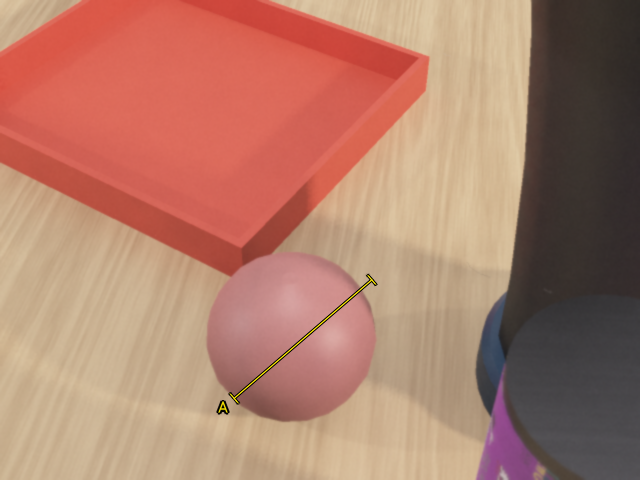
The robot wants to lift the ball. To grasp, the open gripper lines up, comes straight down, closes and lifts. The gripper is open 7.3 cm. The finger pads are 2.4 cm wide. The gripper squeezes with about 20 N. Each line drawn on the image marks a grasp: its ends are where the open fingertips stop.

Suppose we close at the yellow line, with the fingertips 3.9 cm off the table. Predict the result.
It's held firmly, and lifts cleanly.
